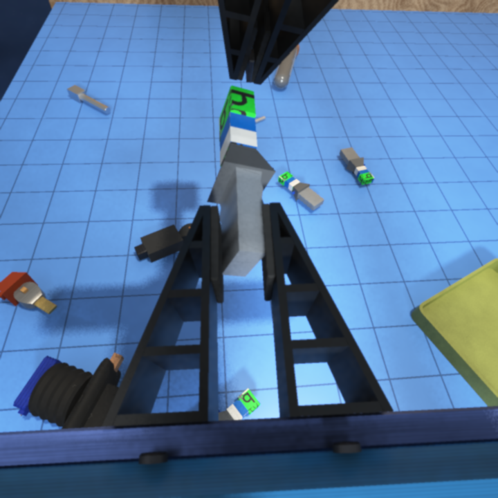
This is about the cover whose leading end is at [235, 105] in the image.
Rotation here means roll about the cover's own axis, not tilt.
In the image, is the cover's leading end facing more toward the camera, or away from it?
away
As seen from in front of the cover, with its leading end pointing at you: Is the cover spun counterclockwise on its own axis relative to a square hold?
yes
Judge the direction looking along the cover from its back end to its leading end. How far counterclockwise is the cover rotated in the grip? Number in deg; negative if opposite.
-20
